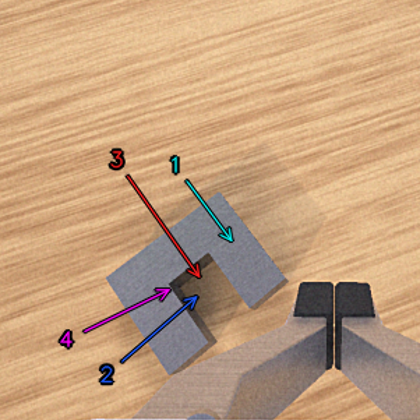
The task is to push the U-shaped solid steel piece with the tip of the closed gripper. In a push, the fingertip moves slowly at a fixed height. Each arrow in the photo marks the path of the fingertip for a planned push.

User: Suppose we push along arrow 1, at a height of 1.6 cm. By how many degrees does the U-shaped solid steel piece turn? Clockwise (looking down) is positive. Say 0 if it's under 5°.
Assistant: 34
